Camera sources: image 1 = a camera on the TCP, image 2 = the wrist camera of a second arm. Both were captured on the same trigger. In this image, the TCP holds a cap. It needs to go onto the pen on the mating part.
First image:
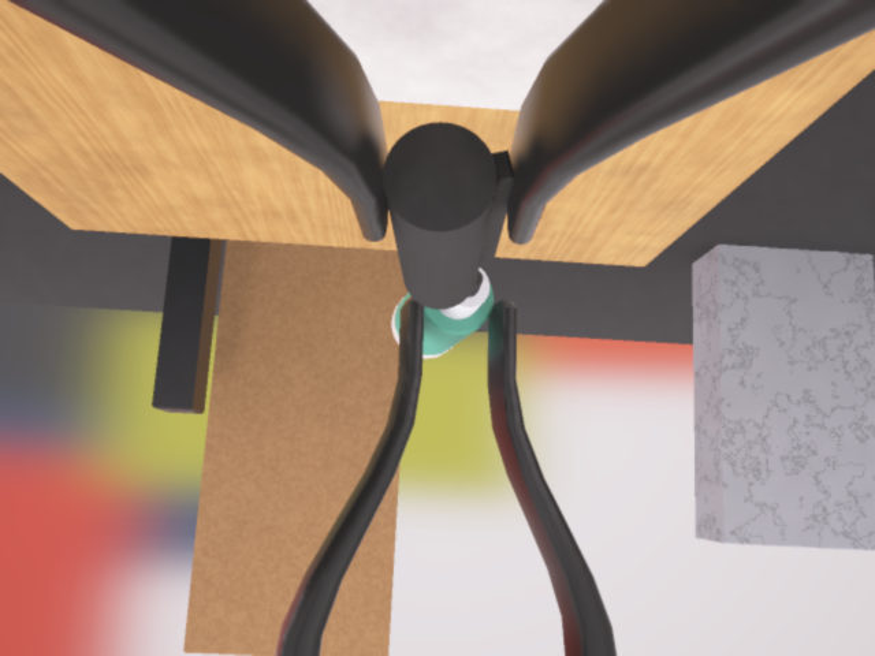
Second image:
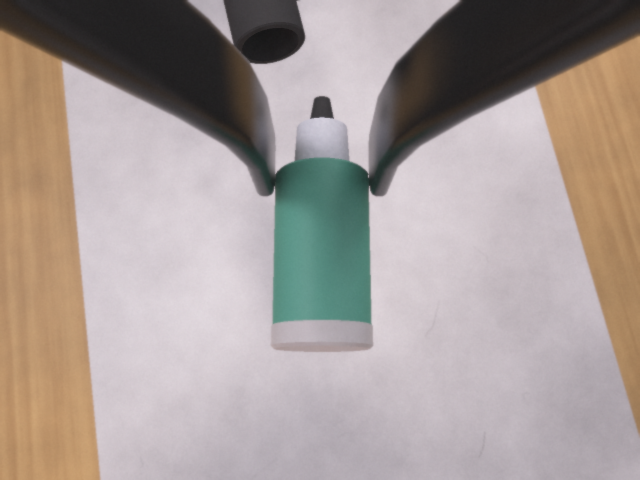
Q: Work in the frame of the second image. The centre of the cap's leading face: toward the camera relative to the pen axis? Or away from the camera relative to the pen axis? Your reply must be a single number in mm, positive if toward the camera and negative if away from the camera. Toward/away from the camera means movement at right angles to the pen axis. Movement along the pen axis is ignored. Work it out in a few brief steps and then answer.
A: The second image: leading end at (270, 45), pen at (322, 100)
The first image: leading end at (440, 273), pen at (475, 277)
Let g be the gap along the axis, d the offset away from the second image's camera, and s the offset to the right in the second image
s ≈ -10.5 mm
In the second image it looks 10.7 mm out along the axis: 0.88 g - 0.47 d - 0.02 s = 10.7
In the first image it looks -4.6 mm out along the axis: 0.38 g + 0.63 d + 0.68 s = -4.6
Solving: g = 10.6 mm, d = -2.4 mm
Answer: +2.4
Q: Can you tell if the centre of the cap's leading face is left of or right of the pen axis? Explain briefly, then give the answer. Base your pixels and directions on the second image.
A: Leading end at (270, 45), pen at (322, 100)
Gap along the axis ≈ 10.6 mm
Pushed straight on, it lands at (269, 92)
Its miss has a component of 52.5 px left
Scale that way ≈ 5.01 px/mm
Offset = 52.5 / 5.01 = 10.5 mm
Answer: left
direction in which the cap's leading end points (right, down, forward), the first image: [0.00, 0.15, 0.99]
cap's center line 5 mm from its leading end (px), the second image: (265, 23)
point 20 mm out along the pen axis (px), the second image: (322, 13)
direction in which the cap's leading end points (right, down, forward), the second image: [0.23, 0.95, -0.18]
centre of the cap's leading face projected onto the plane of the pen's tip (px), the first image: (428, 286)
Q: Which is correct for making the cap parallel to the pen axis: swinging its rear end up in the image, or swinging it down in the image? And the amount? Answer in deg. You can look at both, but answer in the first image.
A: up, 3°
